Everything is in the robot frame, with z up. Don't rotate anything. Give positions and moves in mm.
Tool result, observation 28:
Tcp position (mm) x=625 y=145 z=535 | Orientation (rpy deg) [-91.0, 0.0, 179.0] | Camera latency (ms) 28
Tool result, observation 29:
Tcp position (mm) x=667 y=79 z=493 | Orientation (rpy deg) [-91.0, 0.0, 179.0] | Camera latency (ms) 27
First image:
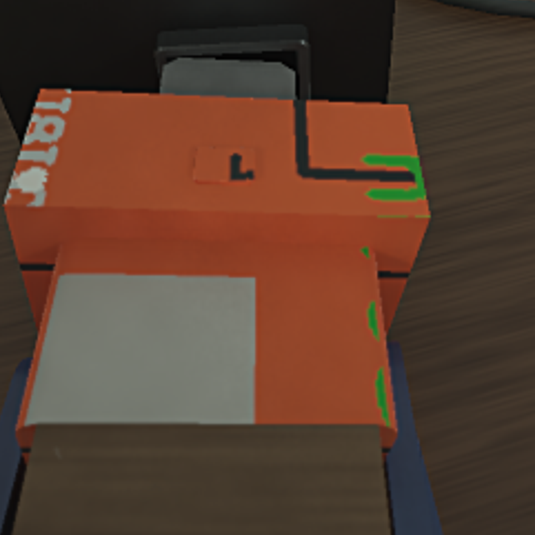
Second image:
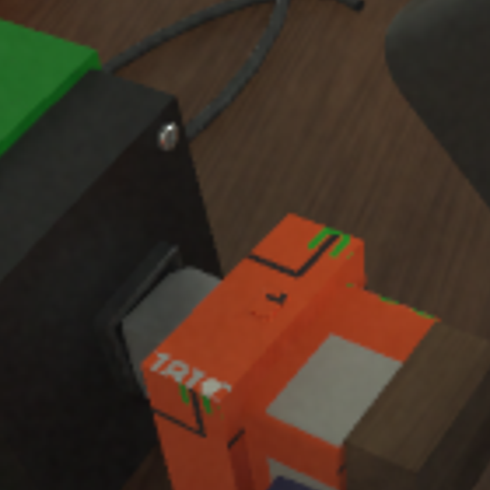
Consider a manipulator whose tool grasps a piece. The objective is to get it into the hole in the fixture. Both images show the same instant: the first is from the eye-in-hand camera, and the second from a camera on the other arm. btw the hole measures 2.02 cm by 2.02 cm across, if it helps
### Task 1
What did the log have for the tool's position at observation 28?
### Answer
x=625 y=145 z=535

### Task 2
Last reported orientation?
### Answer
[-91.0, 0.0, 179.0]
